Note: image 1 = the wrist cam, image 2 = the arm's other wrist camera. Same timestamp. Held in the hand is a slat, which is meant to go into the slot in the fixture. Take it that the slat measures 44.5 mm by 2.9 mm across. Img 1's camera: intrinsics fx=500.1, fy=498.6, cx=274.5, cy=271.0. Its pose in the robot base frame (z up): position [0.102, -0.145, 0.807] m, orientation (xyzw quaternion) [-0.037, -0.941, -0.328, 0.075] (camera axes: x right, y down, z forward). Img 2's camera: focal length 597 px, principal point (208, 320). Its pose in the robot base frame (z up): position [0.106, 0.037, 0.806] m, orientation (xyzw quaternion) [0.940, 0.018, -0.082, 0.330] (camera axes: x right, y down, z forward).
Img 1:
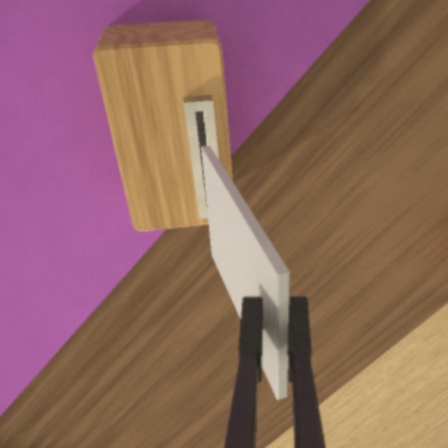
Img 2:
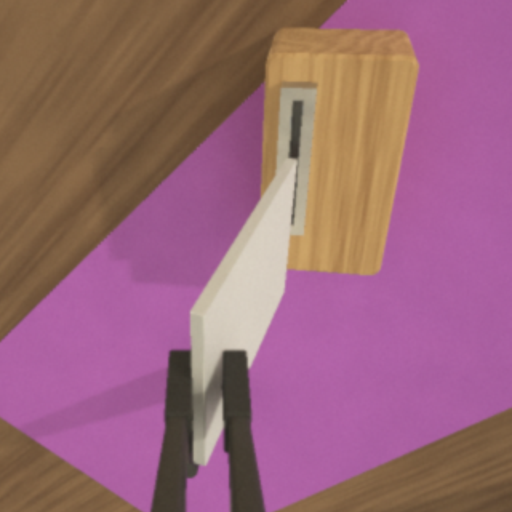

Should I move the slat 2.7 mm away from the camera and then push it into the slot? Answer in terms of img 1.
Not yet. Tilt the slat's back end 11° left, pivoting on its leading end. Then make that move, and guide it straight in.
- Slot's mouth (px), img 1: (205, 164)
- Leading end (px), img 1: (210, 204)
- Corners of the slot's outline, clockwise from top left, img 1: (195, 112), (203, 111), (214, 209), (207, 210)
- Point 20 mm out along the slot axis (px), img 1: (208, 187)
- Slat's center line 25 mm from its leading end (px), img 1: (230, 241)
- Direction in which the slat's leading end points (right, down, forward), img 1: [-0.34, -0.58, 0.74]
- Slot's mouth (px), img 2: (293, 167)
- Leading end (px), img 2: (285, 229)
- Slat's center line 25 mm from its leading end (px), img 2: (262, 274)
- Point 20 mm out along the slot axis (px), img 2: (289, 193)
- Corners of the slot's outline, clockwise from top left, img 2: (292, 100), (303, 101), (293, 225), (284, 224)
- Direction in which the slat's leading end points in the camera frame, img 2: [0.34, -0.59, 0.73]
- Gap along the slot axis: 37.8 mm
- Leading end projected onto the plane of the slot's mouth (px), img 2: (292, 174)
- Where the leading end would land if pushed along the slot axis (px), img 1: (204, 158)
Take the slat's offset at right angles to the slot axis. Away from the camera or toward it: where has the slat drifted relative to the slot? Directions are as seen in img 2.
Away from it
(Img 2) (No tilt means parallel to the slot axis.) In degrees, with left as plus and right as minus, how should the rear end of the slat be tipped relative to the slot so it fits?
-11°
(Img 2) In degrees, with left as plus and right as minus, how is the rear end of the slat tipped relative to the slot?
+11°
